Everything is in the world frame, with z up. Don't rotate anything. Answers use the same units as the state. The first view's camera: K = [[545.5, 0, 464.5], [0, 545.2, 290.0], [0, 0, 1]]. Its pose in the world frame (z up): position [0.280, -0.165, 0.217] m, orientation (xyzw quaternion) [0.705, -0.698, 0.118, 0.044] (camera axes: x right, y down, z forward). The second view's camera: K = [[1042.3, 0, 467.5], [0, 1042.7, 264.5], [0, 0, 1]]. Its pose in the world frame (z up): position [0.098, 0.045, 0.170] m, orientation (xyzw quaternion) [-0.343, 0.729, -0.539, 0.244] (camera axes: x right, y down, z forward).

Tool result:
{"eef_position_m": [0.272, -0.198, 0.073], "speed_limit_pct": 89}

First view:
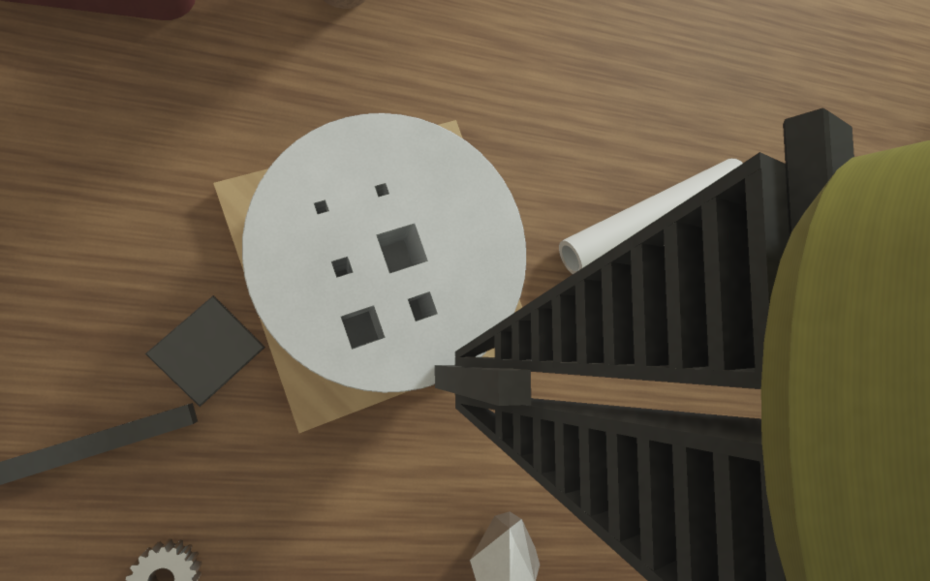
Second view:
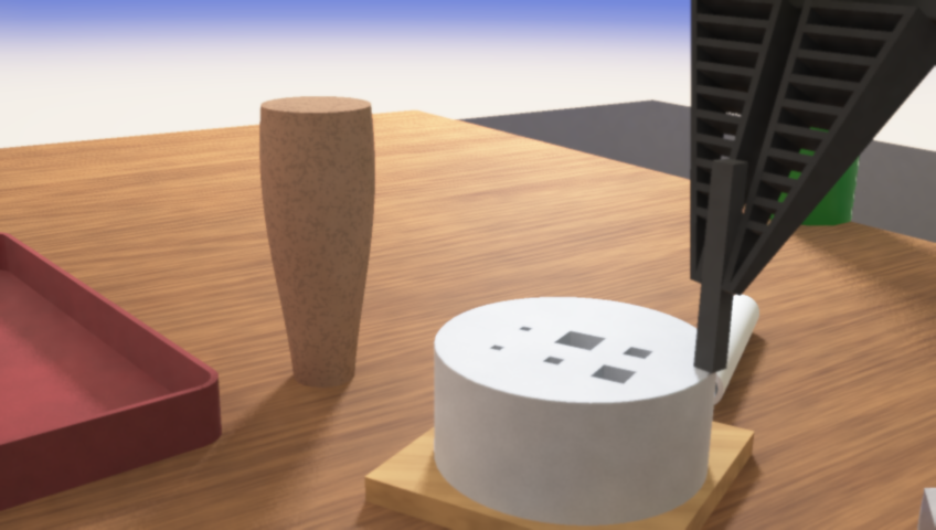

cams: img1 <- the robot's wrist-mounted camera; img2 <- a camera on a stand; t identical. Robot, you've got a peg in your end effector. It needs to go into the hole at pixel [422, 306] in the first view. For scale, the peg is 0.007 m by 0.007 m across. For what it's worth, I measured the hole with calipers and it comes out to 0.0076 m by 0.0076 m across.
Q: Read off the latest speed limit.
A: 89%
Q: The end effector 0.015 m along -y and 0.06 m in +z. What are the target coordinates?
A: [0.272, -0.213, 0.133]
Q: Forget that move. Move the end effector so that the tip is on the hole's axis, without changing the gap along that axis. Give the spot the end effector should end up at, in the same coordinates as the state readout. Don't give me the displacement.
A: [0.294, -0.191, 0.073]
